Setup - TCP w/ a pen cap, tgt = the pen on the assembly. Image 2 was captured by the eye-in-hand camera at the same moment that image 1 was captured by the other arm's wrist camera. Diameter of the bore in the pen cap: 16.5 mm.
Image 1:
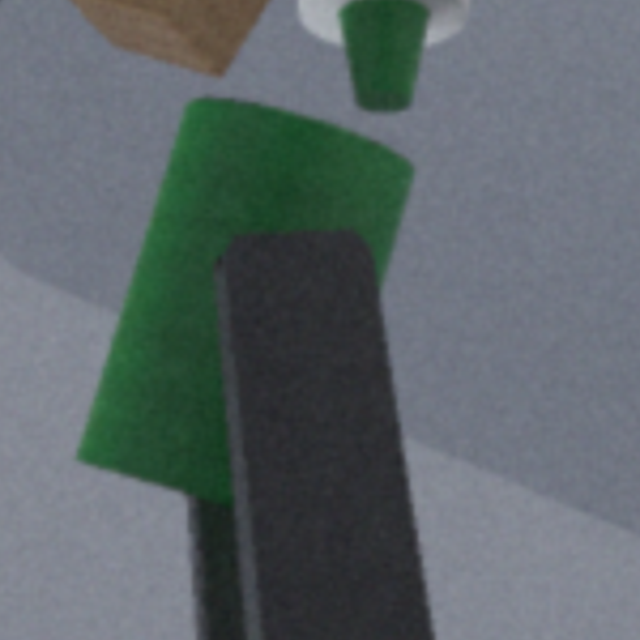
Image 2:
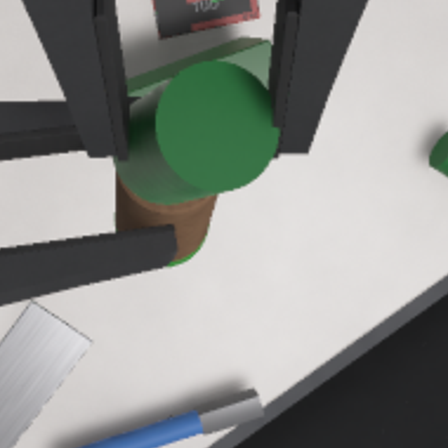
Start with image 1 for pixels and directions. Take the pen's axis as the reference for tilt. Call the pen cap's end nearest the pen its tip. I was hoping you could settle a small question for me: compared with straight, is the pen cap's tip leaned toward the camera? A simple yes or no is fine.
Yes

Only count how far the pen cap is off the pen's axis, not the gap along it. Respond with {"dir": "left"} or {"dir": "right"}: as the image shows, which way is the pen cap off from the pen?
{"dir": "left"}

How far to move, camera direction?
3.4 mm away from the camera.

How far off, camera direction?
3.4 mm too close to the camera.

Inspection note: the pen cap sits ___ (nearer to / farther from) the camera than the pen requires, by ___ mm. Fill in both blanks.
Nearer to, 3.4 mm

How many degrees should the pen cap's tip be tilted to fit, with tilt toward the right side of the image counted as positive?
-15°

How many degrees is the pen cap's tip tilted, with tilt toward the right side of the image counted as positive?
15°

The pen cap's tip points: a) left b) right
b
